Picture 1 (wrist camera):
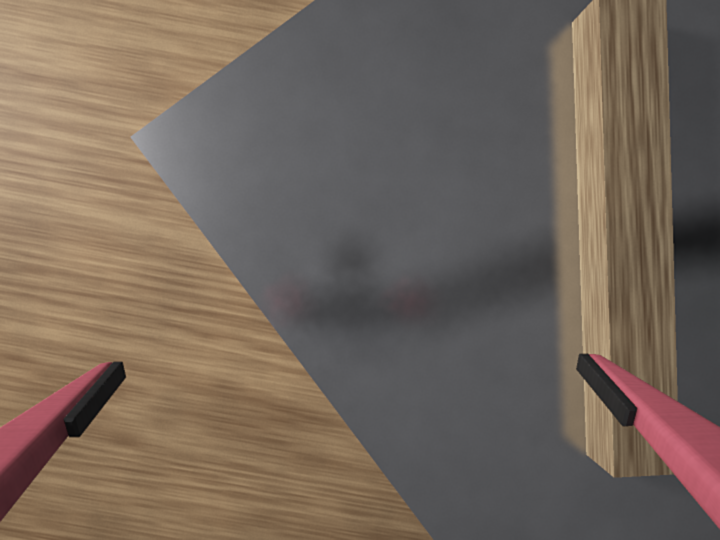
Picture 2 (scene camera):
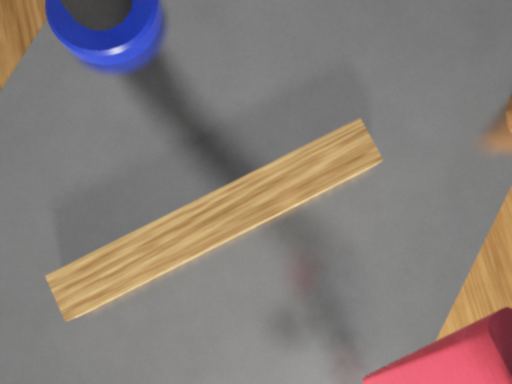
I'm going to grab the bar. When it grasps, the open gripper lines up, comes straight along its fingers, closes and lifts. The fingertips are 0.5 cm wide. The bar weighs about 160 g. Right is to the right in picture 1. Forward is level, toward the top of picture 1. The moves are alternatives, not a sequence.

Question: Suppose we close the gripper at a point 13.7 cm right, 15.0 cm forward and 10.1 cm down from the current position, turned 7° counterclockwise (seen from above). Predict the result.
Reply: The fingers miss it, and close on air.

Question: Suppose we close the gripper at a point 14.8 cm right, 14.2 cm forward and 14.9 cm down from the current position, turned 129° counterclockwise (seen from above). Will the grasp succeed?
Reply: No

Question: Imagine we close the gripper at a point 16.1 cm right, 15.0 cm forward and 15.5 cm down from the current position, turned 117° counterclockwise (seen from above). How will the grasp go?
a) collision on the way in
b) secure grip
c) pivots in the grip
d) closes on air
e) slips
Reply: e
